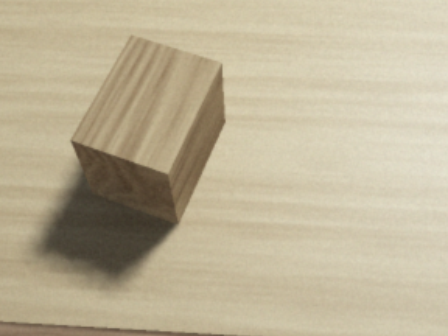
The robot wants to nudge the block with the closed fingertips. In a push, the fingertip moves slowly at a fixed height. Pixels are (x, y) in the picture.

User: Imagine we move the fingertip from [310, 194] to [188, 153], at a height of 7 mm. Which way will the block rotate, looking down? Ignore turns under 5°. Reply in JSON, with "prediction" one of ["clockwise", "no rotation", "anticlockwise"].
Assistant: {"prediction": "no rotation"}
